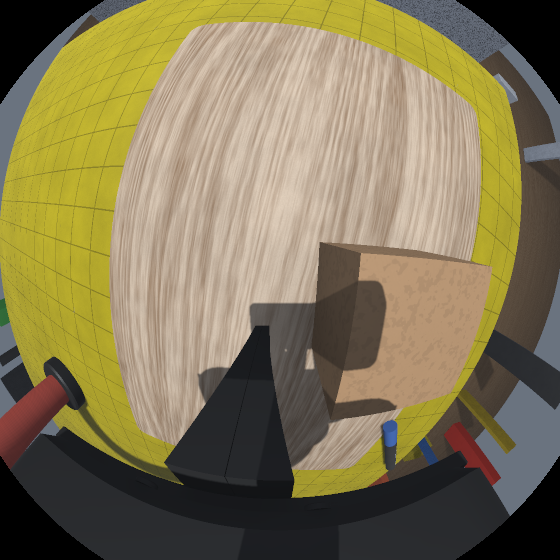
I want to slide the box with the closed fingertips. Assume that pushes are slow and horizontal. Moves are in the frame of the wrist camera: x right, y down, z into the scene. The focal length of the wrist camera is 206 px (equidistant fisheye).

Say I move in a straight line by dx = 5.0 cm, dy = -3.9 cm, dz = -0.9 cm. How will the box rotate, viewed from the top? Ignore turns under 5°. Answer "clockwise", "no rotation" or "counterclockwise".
clockwise

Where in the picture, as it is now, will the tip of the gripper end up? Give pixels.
(348, 273)

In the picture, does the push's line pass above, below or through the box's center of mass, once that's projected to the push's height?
Above it
